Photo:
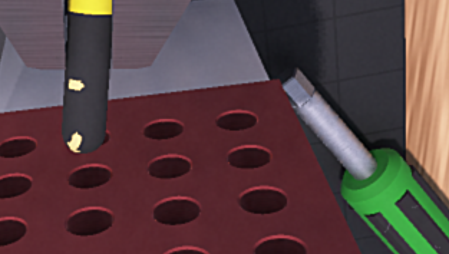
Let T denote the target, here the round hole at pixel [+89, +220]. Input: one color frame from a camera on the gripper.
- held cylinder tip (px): x=82, y=152
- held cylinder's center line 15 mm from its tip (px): x=87, y=69
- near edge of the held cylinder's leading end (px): x=83, y=155
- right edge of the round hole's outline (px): x=112, y=216
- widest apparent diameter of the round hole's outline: 47 px
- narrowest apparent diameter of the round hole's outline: 26 px
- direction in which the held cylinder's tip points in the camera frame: [-0.09, 0.95, 0.29]
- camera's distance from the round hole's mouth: 14.5 cm
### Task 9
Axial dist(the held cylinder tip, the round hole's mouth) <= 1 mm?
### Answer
no
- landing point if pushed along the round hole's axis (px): x=89, y=192
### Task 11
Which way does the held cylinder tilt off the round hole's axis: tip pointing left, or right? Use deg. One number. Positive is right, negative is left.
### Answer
-13
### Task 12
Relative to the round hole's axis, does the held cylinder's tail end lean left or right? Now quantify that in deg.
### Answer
13 degrees right
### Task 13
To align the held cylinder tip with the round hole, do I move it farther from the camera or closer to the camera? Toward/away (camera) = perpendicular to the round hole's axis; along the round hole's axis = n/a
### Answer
closer
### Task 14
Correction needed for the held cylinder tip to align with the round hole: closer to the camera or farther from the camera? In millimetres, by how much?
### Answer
9.4 mm closer
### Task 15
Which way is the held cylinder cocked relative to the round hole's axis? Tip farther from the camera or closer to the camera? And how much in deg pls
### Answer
14 degrees closer
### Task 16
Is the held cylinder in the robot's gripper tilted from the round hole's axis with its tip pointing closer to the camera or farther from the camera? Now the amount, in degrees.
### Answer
14 degrees closer
